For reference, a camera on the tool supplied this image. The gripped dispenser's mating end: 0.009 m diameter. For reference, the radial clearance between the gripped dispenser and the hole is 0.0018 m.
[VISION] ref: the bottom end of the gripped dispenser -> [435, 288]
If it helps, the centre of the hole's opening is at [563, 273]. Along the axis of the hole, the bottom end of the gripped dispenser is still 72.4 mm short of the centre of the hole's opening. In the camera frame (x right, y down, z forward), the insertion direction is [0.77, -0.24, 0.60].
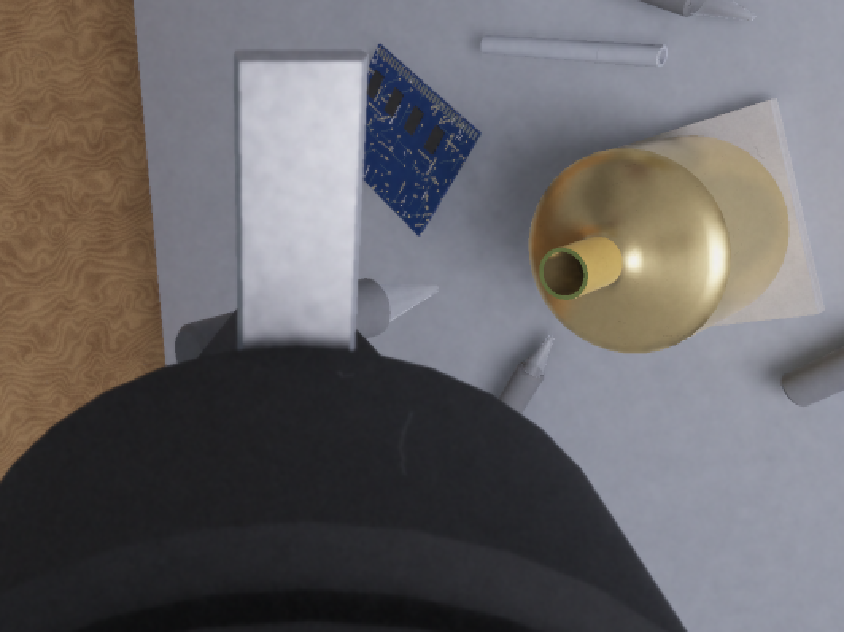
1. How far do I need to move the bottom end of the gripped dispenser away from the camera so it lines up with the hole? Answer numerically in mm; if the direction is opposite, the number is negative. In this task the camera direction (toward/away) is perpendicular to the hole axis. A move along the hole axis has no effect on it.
17.2
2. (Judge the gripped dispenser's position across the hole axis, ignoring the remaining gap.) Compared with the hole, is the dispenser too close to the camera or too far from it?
Too close
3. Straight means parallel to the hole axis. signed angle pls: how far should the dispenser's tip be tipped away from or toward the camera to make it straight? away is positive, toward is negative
+3°
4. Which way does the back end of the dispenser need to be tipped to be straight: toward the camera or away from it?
The back end needs to be tipped toward the camera.
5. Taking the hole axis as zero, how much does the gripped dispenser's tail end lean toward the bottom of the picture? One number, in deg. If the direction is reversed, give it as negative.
-1
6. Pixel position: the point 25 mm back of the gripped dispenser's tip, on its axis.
[347, 313]
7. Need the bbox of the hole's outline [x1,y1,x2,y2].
[543, 252, 583, 295]
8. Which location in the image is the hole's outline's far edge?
[544, 279]
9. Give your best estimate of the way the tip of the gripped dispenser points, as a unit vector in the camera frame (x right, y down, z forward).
[0.80, -0.22, 0.56]
